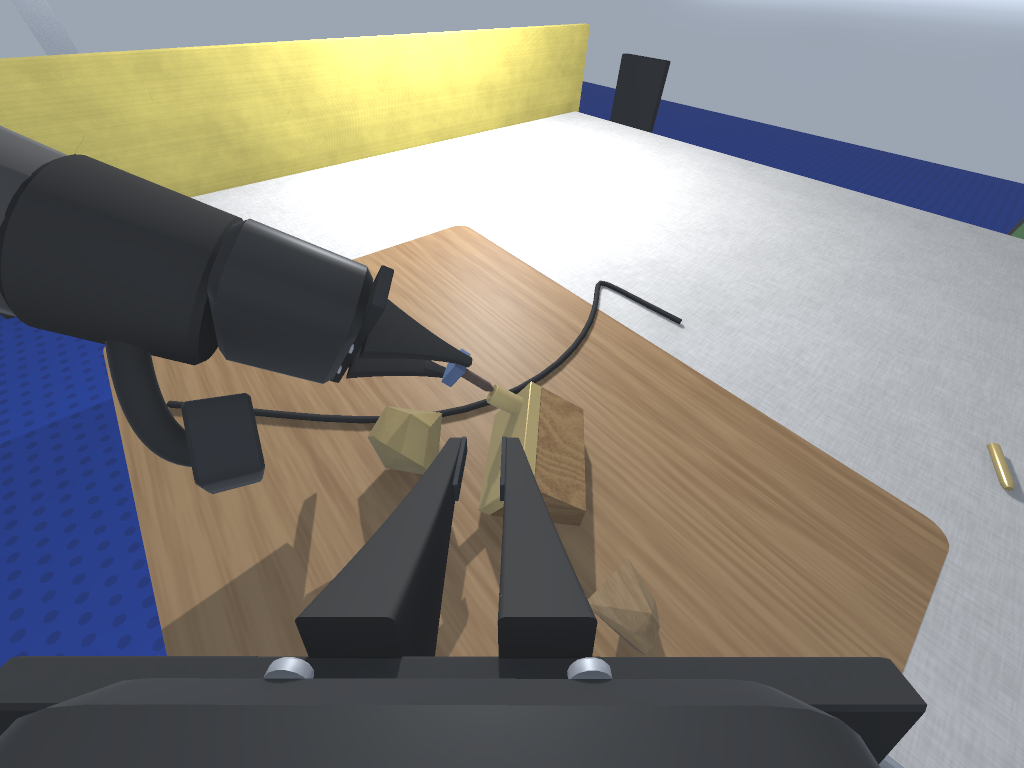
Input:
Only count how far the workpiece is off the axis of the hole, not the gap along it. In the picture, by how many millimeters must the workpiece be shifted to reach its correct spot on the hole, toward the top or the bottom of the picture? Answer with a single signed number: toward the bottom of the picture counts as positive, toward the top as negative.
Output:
+2.3 mm
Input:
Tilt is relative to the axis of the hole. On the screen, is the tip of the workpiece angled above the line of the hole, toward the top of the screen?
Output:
No
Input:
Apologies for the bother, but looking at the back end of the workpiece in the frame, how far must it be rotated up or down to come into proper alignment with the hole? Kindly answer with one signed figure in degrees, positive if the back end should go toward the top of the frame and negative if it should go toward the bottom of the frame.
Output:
-4°
